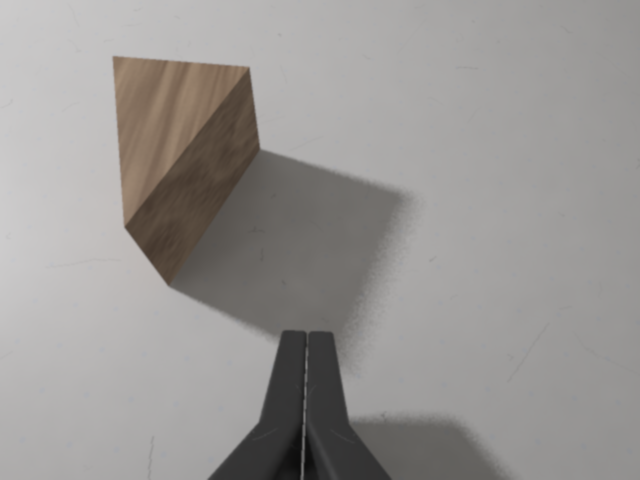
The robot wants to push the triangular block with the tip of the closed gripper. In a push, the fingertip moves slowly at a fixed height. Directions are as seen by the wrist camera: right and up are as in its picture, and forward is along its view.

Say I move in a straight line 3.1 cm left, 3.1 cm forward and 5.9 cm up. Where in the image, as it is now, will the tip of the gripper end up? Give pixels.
(210, 147)

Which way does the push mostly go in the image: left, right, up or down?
up

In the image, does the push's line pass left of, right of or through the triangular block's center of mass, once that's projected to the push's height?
Right of it

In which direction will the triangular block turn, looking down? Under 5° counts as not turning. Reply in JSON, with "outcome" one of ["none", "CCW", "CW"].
{"outcome": "CCW"}
